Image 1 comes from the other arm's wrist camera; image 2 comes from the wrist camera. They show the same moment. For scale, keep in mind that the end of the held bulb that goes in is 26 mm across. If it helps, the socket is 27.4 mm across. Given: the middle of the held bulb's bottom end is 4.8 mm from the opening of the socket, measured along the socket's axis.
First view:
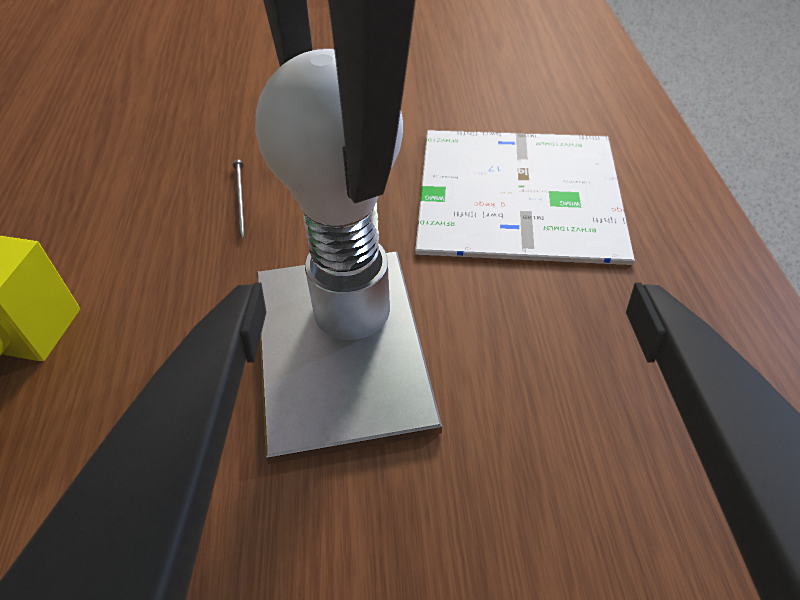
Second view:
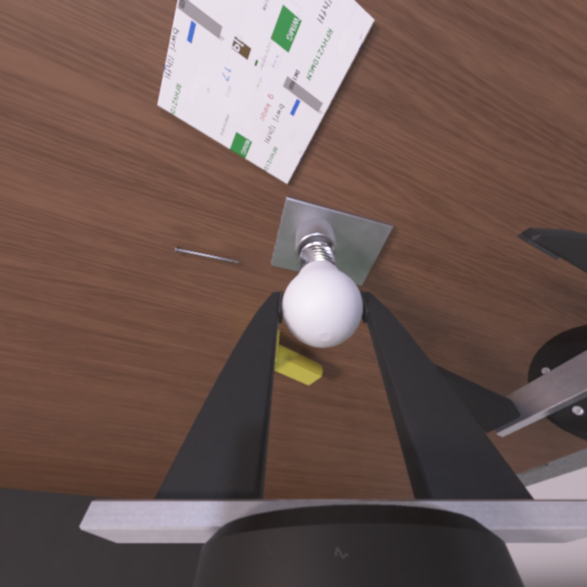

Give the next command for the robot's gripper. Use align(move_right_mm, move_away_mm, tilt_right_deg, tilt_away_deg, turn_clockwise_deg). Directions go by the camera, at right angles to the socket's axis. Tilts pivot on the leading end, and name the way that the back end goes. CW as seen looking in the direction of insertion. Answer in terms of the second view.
align(0.0, 0.0, 0, 0, 0)
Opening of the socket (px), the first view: (346, 261)
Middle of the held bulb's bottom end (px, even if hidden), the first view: (345, 252)
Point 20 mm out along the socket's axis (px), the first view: (341, 222)
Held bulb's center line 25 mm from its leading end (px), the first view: (338, 200)
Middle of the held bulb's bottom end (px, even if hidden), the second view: (316, 256)
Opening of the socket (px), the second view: (316, 253)
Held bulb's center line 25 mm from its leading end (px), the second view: (318, 276)
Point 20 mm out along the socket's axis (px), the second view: (318, 268)
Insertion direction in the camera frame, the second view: [0.00, -0.63, 0.77]
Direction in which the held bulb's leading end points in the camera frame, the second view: [0.00, -0.63, 0.77]
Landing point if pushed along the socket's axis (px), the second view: (316, 253)
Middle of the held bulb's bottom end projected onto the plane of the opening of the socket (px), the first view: (346, 261)
